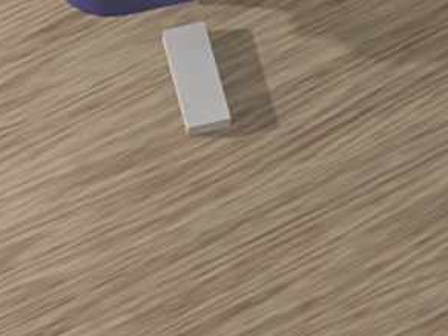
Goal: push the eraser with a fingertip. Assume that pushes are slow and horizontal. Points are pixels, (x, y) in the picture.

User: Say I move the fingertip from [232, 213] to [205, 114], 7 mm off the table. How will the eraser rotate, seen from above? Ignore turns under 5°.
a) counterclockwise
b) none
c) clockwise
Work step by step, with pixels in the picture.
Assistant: In the picture, it goes mostly up.
The center of mass is at [196, 78].
The push's line passes through the center of mass.
Pushing up, through the center of mass, slides it with almost no turn.
Answer: b
